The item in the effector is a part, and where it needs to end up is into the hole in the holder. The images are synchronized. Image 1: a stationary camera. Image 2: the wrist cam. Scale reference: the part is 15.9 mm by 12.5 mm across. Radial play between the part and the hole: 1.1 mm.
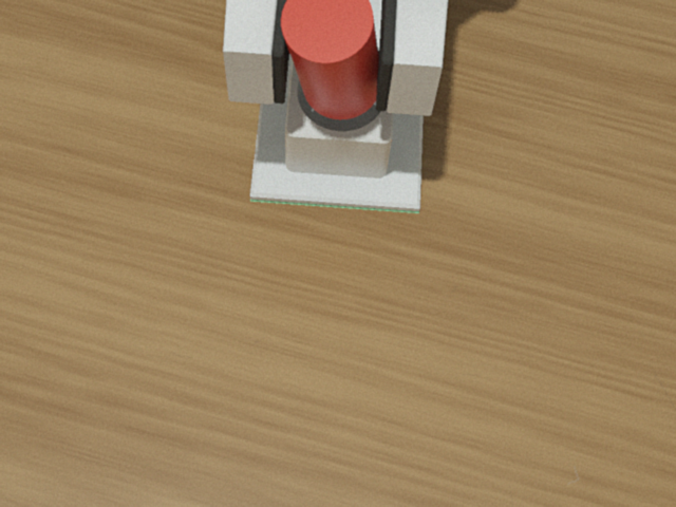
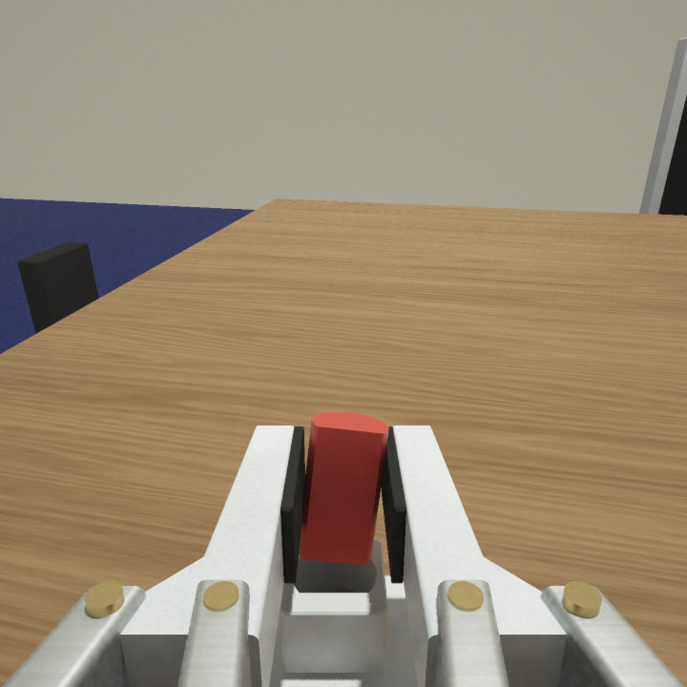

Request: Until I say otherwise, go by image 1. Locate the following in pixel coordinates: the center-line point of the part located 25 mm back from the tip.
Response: (329, 27)
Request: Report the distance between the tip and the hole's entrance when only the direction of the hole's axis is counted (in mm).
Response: 5.3 mm
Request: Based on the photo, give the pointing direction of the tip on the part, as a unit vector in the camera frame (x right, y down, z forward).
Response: [0.09, 0.21, 0.97]
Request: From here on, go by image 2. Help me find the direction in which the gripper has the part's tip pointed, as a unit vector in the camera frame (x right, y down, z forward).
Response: [-0.12, 0.98, 0.16]
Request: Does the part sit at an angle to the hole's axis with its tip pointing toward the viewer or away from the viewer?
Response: toward
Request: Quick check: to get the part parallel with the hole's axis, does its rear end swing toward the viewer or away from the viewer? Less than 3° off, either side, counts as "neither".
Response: toward
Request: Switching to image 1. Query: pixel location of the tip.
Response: (342, 81)
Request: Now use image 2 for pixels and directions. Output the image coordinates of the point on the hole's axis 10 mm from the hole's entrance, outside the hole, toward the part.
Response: (334, 534)
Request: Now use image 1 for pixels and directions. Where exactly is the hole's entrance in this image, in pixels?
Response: (341, 92)
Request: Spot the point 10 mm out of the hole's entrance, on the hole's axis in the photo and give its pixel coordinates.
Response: (343, 65)
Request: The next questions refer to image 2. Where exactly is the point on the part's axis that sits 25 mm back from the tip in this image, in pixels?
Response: (348, 438)
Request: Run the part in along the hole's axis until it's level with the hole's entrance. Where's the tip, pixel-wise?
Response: (334, 570)
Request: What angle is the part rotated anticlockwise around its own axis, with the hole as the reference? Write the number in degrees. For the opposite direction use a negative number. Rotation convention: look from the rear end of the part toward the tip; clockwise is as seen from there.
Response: 0
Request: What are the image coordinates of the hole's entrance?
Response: (334, 573)
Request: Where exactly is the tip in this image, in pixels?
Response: (334, 550)
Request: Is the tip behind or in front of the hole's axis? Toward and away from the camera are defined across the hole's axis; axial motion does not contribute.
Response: behind
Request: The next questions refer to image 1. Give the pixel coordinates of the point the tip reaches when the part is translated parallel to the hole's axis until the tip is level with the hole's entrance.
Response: (341, 95)
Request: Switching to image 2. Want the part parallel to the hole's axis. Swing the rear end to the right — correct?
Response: no
